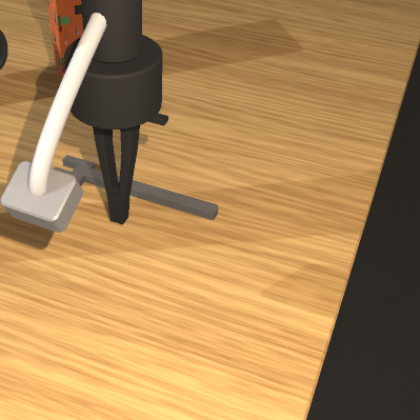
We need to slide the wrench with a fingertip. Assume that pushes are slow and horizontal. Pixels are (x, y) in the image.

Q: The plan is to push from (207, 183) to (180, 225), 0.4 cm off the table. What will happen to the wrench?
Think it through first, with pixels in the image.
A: In the image, it goes mostly down.
The center of mass is at (127, 186).
The push's line passes right of the center of mass.
Pushing down, right of the center of mass, turns it clockwise.
Answer: It slides, and turns clockwise by about 25° (seen from above).
